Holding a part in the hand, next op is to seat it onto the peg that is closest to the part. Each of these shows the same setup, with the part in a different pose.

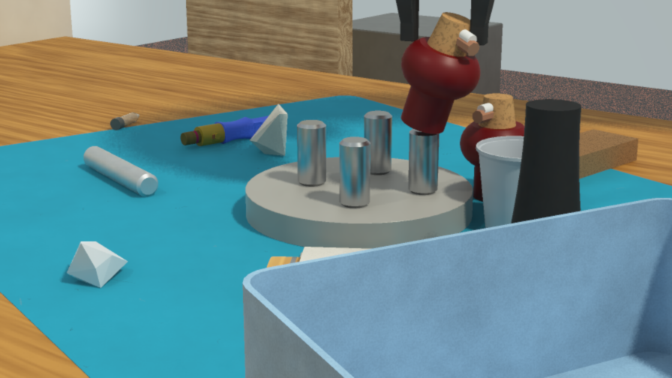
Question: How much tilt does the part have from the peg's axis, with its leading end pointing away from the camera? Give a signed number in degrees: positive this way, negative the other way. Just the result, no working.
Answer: +8
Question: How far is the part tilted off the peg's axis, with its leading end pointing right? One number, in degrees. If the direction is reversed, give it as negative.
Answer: -16

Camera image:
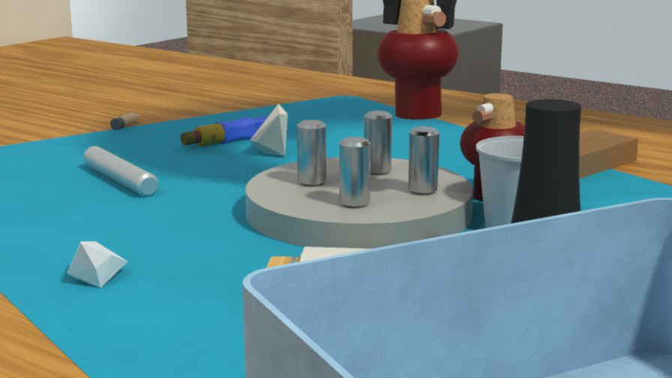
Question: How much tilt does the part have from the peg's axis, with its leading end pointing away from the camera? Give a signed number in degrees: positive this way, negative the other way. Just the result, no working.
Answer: -2
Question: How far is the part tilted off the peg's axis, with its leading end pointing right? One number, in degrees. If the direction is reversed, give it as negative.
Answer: +2

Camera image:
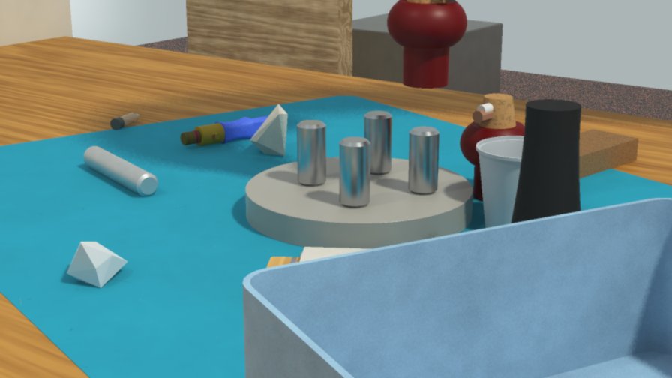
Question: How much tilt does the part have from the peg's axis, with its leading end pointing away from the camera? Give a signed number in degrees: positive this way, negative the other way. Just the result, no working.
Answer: 0
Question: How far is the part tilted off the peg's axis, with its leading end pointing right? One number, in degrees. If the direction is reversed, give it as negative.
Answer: 0

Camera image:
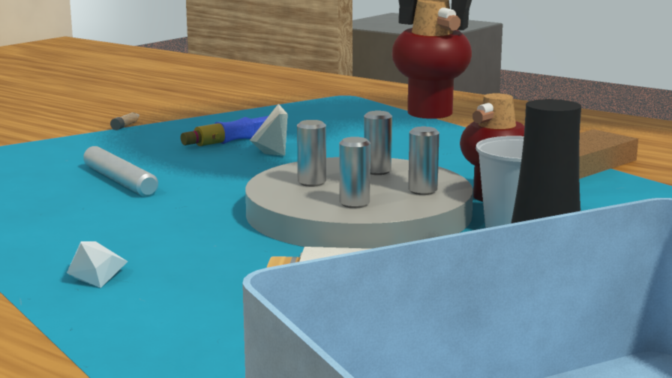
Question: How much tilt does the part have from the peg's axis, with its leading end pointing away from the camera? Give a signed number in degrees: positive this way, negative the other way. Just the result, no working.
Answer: +3
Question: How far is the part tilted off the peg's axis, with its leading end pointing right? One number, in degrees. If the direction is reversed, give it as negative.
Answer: 0

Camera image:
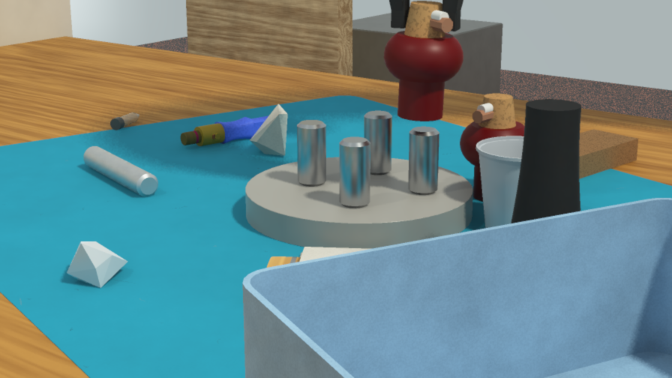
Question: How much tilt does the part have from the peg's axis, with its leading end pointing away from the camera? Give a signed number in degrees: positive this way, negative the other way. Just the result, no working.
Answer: 0
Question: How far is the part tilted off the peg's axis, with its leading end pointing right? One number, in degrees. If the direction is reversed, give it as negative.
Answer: -2

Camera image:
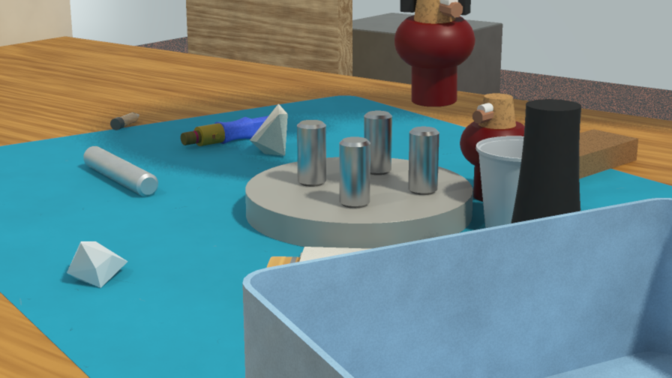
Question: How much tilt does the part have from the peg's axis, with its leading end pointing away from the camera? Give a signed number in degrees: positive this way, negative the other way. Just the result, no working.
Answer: +4
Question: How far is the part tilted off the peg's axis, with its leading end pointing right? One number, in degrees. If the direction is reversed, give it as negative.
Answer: +1

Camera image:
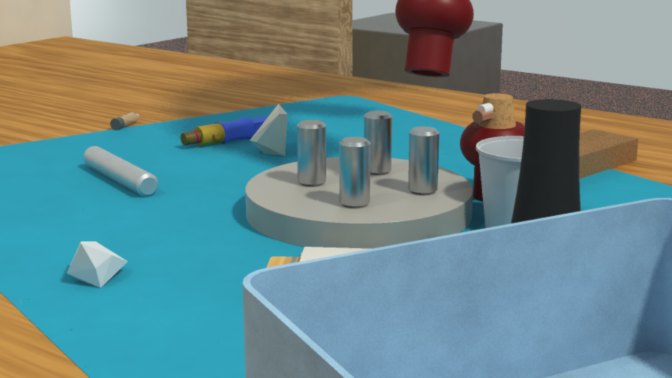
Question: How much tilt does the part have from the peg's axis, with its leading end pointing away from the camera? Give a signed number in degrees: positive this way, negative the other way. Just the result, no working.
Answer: -20
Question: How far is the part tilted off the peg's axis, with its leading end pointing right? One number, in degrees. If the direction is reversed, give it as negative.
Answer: -6

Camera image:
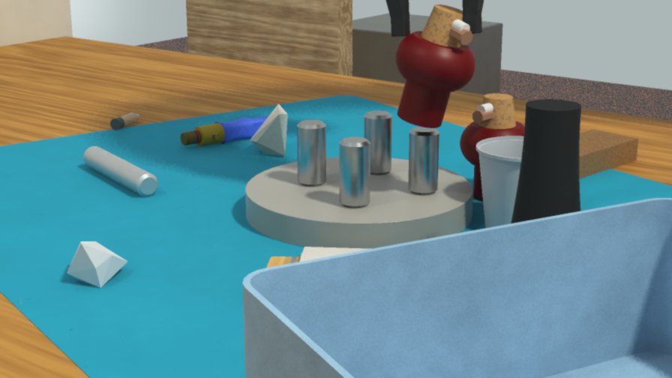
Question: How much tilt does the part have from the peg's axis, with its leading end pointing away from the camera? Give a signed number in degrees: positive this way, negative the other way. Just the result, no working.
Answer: +4
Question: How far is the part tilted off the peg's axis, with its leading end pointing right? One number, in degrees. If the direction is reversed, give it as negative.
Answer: -14
